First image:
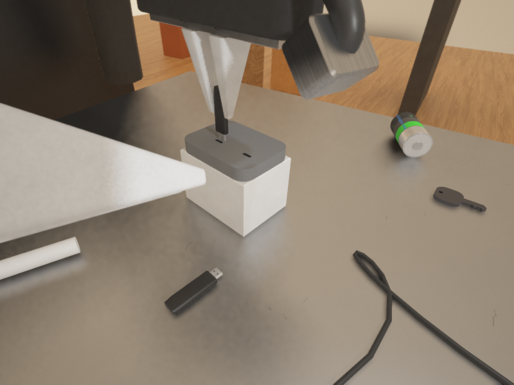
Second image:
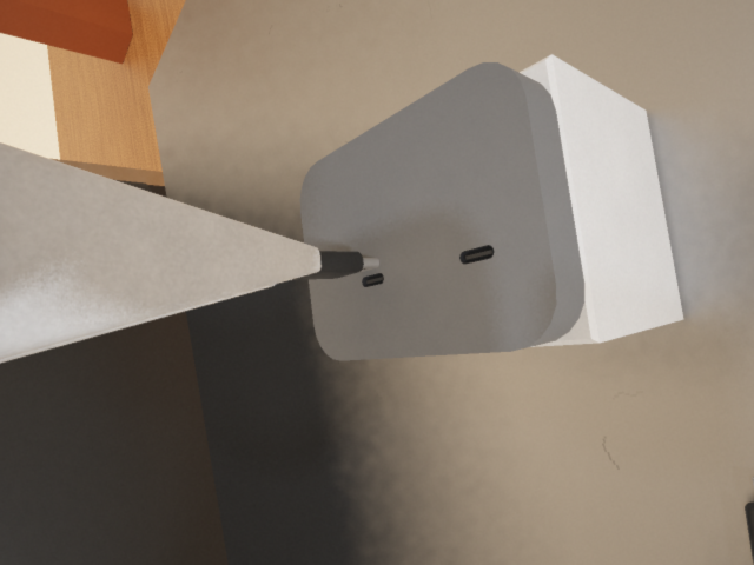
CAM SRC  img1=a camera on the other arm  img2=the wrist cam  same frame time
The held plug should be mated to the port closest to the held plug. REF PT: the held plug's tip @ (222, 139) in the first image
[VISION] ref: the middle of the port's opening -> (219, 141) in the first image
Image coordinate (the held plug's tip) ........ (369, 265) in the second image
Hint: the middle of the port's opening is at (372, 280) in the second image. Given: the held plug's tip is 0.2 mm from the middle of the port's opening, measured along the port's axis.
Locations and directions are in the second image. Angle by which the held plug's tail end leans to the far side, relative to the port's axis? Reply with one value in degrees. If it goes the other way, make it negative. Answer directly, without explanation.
0
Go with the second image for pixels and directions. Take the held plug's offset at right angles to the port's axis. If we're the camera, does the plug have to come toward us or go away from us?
toward us
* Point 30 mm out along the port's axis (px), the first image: (217, 107)
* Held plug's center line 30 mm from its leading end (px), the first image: (220, 105)
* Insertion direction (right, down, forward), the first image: [-0.02, 0.79, 0.61]
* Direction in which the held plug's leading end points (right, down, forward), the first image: [-0.02, 0.79, 0.61]
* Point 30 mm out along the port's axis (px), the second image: (265, 284)
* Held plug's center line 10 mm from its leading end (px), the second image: (337, 265)
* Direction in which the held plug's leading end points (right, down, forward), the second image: [0.74, -0.04, 0.68]
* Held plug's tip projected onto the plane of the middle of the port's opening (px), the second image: (370, 265)
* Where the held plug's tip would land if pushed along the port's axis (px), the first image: (222, 139)
